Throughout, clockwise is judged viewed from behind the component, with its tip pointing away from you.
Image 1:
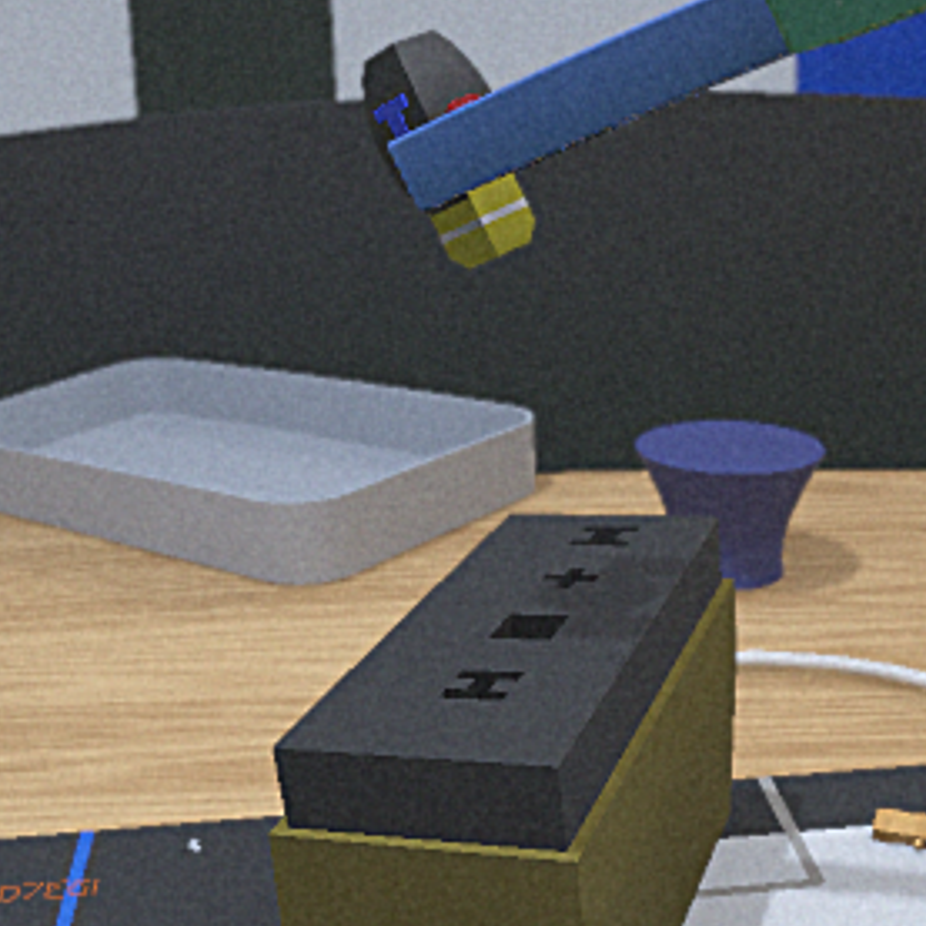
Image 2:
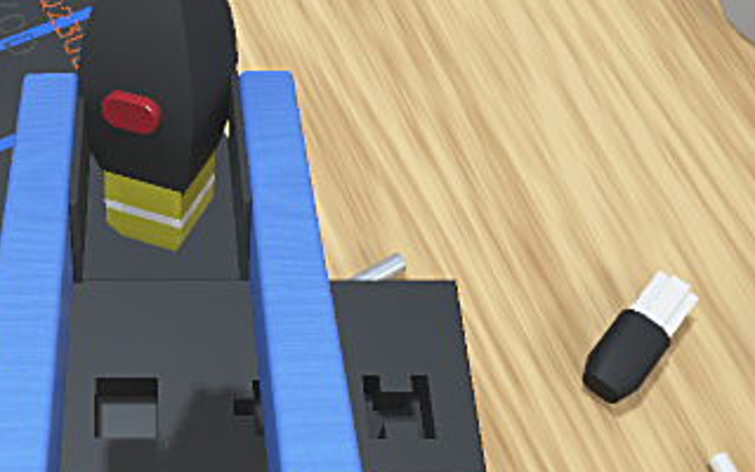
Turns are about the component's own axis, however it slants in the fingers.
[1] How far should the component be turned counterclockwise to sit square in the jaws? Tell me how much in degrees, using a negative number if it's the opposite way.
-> +26

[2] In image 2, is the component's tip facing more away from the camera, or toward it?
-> Away
